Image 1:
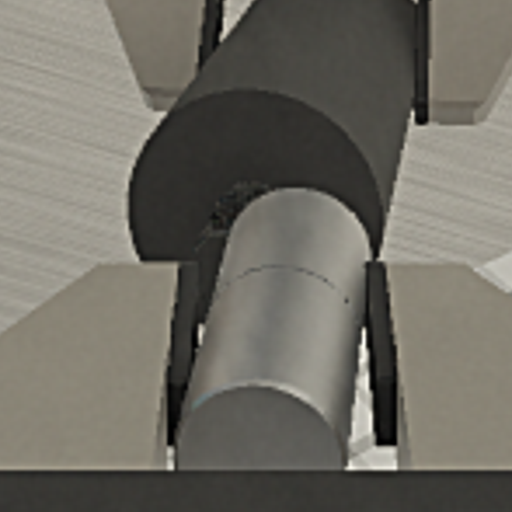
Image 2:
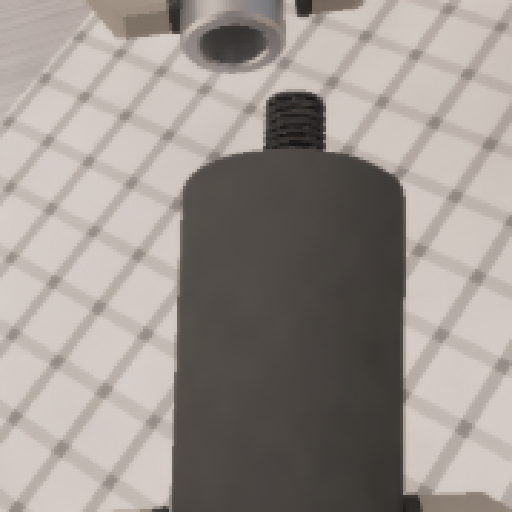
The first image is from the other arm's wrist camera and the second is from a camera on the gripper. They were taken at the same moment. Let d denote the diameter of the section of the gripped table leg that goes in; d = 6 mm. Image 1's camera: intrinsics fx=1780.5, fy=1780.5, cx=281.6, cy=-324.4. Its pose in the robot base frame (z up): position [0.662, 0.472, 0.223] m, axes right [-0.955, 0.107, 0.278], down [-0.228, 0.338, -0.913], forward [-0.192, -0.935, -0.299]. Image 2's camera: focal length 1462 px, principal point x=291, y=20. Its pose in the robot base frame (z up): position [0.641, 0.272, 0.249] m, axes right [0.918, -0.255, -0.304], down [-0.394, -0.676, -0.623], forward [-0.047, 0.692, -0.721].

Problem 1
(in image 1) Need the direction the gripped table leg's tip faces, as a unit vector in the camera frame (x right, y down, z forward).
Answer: [-0.17, 0.11, -0.98]

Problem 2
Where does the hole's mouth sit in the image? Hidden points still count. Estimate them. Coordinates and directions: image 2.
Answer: x=233, y=46

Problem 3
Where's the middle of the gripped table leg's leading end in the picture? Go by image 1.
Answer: x=227, y=271

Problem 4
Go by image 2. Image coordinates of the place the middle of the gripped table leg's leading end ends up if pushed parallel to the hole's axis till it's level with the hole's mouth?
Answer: x=293, y=67

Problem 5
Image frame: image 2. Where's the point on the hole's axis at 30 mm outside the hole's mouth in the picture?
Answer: x=242, y=340

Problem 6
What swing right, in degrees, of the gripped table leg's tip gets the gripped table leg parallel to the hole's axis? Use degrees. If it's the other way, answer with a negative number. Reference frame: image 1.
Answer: 5

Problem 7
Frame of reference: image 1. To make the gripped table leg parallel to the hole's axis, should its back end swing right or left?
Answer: left

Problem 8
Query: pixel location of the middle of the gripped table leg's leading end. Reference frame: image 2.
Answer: x=295, y=103

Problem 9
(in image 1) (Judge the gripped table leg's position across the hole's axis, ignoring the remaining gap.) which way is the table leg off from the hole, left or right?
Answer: left

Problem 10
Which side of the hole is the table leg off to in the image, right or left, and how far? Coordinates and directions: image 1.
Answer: Left, 5 mm

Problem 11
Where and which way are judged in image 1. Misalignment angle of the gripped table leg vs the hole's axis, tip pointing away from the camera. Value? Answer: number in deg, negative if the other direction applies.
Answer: -3

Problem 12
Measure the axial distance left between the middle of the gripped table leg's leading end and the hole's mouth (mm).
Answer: 4 mm

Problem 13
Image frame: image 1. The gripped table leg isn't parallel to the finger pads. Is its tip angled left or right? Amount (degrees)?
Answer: left, 4°

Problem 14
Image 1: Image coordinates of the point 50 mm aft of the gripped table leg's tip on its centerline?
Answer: x=328, y=54

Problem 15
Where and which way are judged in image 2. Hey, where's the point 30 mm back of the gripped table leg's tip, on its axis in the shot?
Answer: x=289, y=412

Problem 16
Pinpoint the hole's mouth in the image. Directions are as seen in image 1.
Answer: x=299, y=252

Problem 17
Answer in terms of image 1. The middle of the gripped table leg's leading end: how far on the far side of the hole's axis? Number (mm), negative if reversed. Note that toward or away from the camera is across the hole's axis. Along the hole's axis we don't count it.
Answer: 5

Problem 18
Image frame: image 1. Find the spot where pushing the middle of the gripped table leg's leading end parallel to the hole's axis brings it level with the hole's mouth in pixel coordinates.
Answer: x=219, y=301

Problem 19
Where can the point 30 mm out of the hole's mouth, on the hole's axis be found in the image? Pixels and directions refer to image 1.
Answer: x=332, y=79
